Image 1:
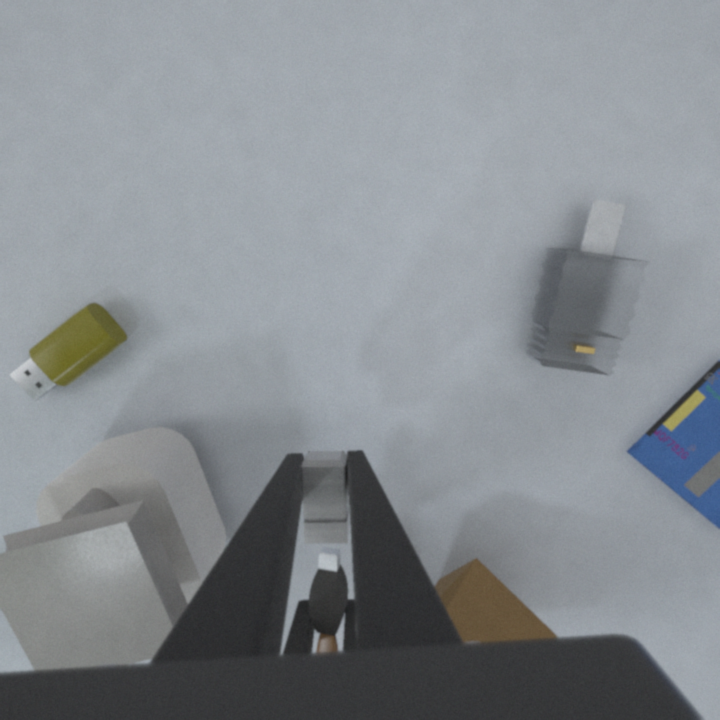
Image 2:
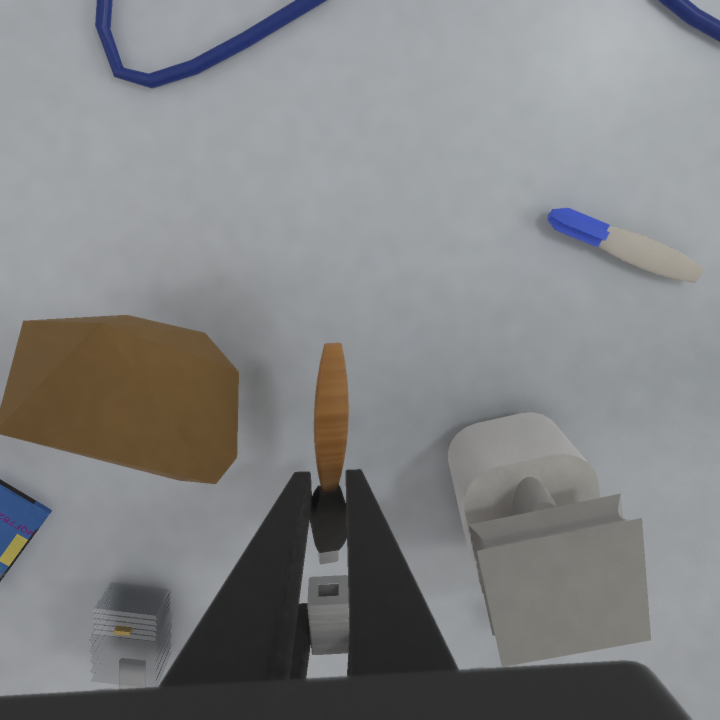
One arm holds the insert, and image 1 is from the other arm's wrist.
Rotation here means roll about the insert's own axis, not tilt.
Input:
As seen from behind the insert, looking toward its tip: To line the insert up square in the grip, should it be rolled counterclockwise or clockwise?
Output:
clockwise
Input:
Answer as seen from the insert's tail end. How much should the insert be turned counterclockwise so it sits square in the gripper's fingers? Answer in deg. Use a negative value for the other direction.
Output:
-11
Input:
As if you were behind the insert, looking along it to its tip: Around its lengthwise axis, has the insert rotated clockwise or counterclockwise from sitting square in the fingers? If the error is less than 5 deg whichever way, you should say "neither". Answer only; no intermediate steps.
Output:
counterclockwise
